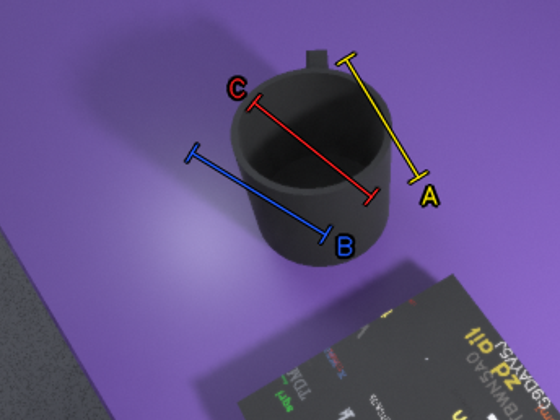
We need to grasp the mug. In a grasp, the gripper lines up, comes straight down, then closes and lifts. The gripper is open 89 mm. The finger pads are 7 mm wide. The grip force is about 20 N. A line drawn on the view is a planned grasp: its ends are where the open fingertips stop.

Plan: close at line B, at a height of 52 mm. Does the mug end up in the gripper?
No.
